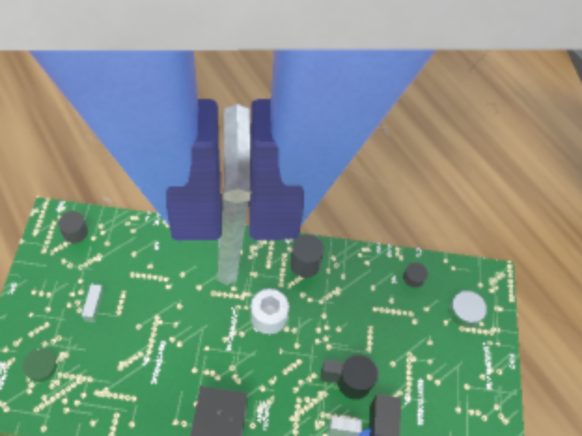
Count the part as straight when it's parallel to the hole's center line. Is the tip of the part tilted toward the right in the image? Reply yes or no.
no
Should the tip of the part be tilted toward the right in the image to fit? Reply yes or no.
yes
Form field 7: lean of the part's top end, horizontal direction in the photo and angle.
Right, 3°
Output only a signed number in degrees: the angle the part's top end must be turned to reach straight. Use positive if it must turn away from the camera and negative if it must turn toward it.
4
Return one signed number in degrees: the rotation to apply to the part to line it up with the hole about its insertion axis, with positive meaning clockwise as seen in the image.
10
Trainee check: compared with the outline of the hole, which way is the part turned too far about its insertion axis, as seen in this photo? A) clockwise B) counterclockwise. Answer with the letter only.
B
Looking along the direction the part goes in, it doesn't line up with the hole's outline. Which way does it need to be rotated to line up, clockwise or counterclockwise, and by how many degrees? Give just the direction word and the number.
clockwise 10
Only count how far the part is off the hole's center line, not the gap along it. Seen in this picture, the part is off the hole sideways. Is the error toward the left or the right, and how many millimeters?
Toward the left, 8 mm
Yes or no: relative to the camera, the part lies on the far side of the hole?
Yes
